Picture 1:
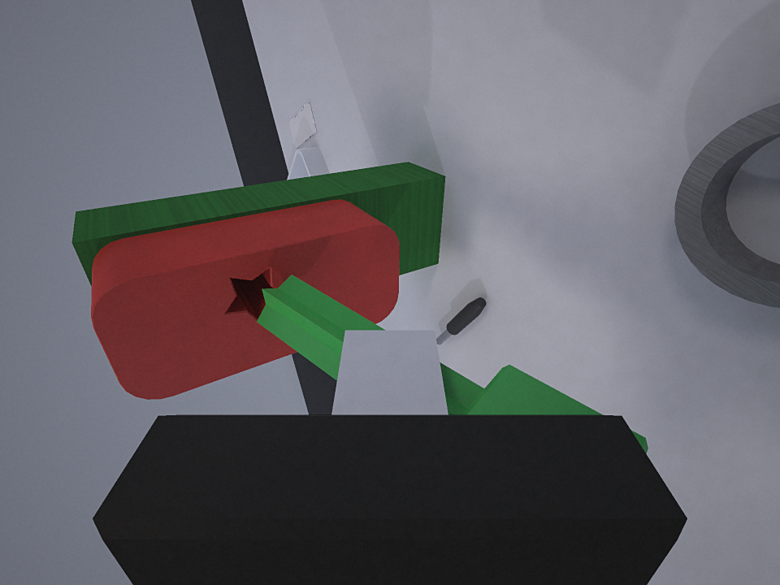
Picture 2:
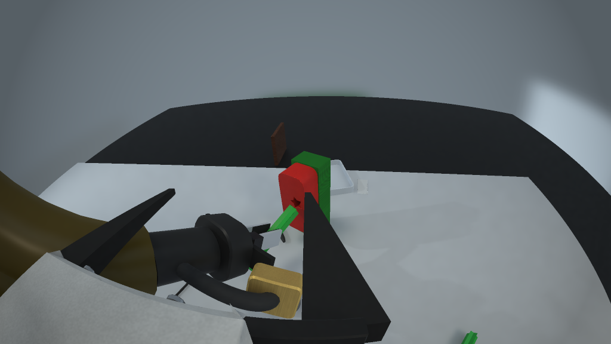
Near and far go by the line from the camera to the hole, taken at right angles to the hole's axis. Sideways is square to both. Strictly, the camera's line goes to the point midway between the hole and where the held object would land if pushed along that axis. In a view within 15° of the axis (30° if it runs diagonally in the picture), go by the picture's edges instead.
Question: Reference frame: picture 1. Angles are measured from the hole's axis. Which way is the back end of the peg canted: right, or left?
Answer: It's canted right.
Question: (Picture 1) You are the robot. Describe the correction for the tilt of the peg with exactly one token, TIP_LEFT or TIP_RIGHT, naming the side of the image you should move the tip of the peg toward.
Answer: TIP_RIGHT
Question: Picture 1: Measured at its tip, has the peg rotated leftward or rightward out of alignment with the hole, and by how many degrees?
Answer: Leftward, 16°
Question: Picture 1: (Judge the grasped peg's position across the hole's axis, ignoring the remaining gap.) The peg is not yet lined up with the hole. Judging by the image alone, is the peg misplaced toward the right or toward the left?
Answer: Toward the right
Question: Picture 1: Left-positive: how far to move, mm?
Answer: 4.7 mm
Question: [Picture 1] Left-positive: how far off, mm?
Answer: -4.7 mm
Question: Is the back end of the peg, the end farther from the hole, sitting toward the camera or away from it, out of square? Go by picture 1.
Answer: Away from it
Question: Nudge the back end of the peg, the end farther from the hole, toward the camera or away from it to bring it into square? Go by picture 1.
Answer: Toward the camera
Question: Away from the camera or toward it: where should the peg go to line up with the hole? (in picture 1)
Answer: Toward it
